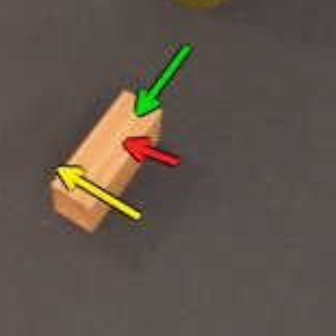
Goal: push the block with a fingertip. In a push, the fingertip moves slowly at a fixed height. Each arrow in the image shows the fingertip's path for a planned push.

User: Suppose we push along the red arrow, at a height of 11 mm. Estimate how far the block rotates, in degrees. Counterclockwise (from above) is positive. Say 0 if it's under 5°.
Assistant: 23
